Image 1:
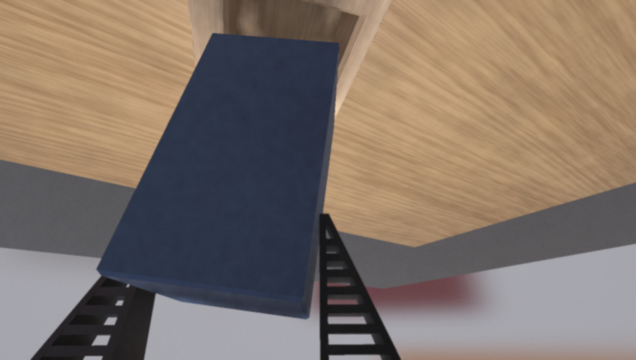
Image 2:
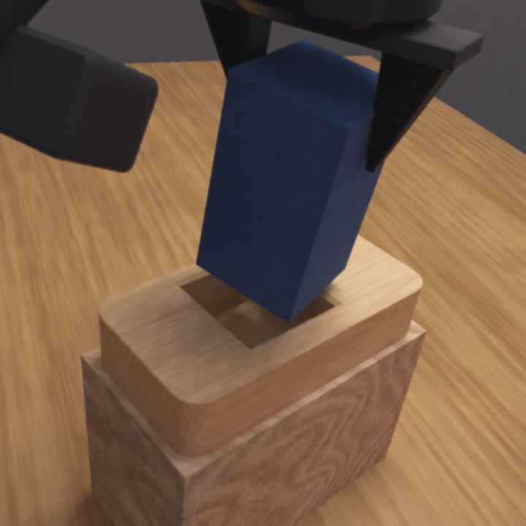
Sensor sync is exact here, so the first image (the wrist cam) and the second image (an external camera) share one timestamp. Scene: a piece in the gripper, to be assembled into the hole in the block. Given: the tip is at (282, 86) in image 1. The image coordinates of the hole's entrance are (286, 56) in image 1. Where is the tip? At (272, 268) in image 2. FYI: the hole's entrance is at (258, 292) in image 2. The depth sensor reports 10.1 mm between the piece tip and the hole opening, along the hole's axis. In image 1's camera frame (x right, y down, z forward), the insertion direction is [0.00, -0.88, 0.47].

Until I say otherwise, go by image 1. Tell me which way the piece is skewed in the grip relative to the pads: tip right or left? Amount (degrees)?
7° right
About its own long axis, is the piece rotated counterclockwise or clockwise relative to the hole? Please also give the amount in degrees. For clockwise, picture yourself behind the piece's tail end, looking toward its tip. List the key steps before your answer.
Across its tip, its midline runs from (232, 81) to (334, 90)
Matched to the hole, that would run from (230, 70) to (332, 100)
So it's rolled about 15° counterclockwise
Answer: 15° counterclockwise
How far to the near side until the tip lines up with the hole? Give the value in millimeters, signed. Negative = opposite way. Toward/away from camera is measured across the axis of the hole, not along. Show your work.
Image 1: tip at (282, 86), hole at (286, 56)
Image 2: tip at (272, 268), hole at (258, 292)
Let g be the gap along the axis, d the offset away from image 1's camera, and s the offset to the right in image 1
s ≈ -0.6 mm
In image 1 it looks 11.6 mm out along the axis: 0.63 g + 0.77 d = 11.6
In image 2 it looks 4.7 mm across the axis (right is positive): 0.63 d - 0.77 s = 4.7
Solving: g = 10.2 mm, d = 6.7 mm
Answer: 6.7
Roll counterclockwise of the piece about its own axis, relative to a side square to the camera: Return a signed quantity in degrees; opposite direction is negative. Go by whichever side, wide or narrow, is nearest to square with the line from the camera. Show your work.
Across its tip, its midline runs from (232, 81) to (334, 90)
Square to the camera, that would run from (230, 69) to (331, 101)
So it's rolled about 17° counterclockwise
Answer: 17
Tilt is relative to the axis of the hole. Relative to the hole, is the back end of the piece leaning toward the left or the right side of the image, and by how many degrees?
Toward the left side, 7 degrees
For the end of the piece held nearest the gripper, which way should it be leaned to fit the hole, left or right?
right
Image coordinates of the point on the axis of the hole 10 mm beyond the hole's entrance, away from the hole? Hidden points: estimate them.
(285, 73)
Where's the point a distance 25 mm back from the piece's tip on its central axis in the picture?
(270, 131)
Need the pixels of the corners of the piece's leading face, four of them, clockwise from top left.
(216, 33), (337, 43), (332, 125), (243, 116)
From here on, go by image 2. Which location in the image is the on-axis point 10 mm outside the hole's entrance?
(260, 273)
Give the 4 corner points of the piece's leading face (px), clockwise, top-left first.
(198, 266), (259, 222), (341, 270), (287, 322)
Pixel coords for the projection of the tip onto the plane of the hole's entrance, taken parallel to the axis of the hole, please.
(269, 287)
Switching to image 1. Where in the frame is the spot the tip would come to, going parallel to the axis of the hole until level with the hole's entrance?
(283, 69)
